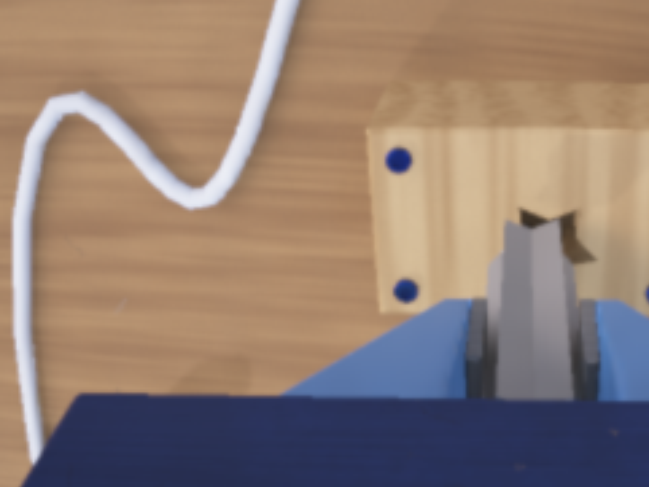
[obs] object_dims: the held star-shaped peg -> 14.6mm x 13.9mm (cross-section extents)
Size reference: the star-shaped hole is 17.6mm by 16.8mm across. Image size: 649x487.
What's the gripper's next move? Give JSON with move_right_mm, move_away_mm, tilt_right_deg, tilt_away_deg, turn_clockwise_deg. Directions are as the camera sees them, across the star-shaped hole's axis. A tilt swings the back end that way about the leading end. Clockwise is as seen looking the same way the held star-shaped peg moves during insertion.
{"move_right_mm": 3.1, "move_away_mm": 2.3, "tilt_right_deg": -1, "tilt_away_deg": 2, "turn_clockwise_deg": 0}
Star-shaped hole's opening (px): (549, 245)
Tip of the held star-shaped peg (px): (531, 252)
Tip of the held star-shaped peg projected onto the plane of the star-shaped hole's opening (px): (531, 234)
